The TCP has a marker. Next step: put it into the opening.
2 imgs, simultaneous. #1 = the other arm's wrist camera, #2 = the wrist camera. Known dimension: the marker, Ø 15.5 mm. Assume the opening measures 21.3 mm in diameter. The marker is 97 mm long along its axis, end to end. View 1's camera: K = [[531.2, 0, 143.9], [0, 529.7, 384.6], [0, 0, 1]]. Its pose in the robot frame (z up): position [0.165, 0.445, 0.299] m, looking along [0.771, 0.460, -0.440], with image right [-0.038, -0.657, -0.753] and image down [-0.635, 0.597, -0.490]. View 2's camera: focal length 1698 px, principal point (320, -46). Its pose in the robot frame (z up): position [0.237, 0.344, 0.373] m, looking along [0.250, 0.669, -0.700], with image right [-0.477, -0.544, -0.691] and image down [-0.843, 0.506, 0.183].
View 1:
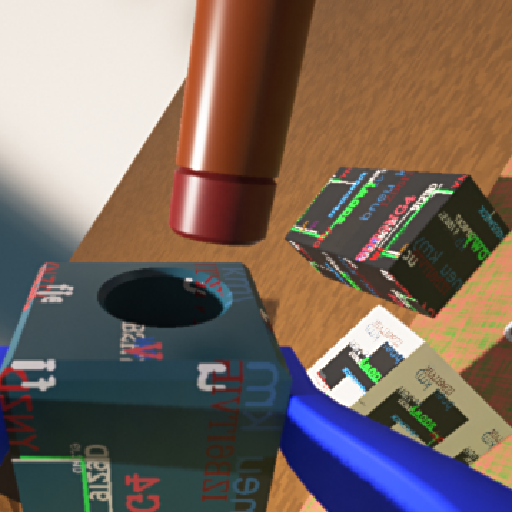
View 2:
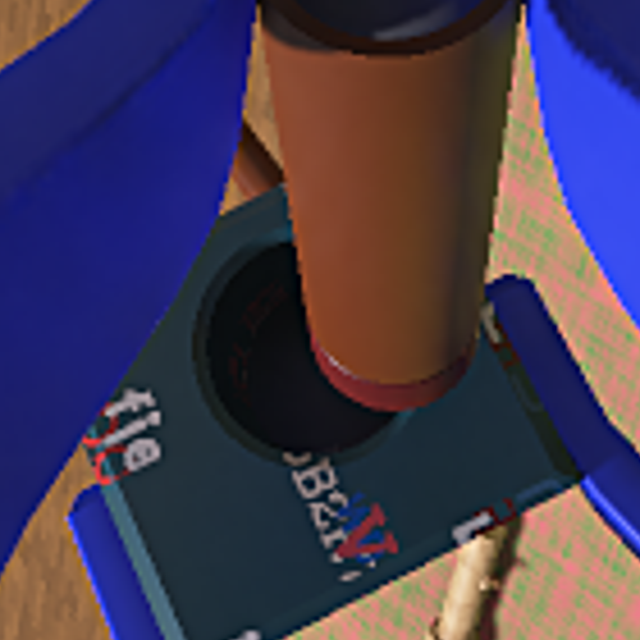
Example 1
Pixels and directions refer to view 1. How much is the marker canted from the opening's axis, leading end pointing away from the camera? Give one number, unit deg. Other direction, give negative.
-9.8
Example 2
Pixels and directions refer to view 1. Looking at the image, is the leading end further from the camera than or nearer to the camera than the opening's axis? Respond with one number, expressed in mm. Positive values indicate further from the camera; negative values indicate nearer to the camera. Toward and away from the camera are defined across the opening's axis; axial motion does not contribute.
-3.0
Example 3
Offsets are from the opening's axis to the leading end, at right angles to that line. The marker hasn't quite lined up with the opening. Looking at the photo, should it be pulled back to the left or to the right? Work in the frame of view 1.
It should be pulled back to the left.
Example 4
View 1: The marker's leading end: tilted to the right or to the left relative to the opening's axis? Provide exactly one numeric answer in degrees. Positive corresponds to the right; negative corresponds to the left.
-5.4
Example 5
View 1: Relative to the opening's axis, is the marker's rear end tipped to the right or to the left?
right
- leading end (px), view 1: (215, 235)
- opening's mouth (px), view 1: (164, 294)
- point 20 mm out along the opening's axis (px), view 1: (167, 177)
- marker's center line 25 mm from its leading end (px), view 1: (246, 51)
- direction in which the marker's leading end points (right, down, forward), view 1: [-0.11, 0.89, 0.45]
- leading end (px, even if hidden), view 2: (394, 329)
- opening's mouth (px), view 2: (311, 343)
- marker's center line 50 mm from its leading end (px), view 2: (390, 103)
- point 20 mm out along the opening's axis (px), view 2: (294, 321)
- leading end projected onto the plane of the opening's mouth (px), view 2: (398, 341)
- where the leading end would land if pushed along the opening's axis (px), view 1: (210, 304)
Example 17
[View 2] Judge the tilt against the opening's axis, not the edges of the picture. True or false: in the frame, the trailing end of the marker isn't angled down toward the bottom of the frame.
True
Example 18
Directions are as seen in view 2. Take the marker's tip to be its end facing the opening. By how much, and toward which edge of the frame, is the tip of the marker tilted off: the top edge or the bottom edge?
11.1° toward the bottom edge
